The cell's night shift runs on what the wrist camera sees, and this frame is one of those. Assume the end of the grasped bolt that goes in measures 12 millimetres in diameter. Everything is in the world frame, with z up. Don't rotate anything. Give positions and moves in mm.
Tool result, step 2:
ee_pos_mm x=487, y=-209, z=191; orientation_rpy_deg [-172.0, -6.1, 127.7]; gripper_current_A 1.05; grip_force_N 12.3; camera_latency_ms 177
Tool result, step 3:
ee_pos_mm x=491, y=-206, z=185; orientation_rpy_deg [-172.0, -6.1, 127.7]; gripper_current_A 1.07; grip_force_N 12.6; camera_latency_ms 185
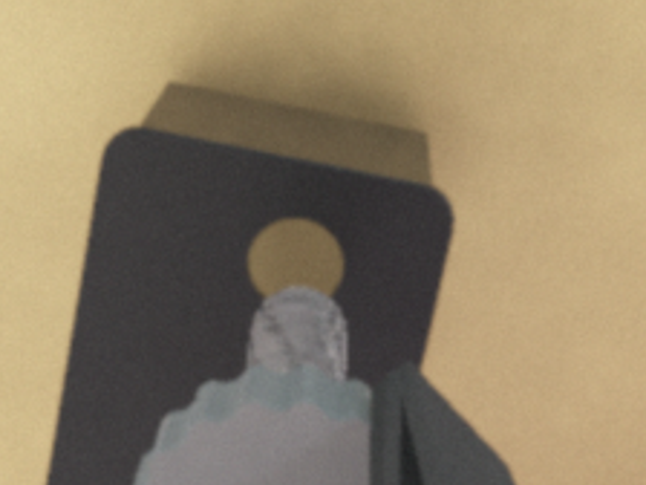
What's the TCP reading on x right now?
491 mm
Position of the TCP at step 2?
x=487, y=-209, z=191
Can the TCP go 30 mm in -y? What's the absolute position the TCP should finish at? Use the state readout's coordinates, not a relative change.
x=491, y=-236, z=185
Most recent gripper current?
1.07 A
